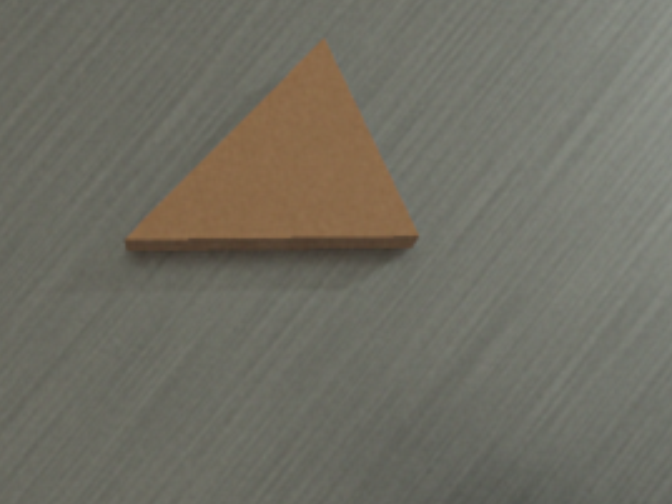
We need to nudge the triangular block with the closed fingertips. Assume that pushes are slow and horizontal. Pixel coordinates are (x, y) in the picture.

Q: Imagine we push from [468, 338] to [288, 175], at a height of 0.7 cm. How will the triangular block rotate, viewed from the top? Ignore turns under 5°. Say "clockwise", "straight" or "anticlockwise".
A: anticlockwise
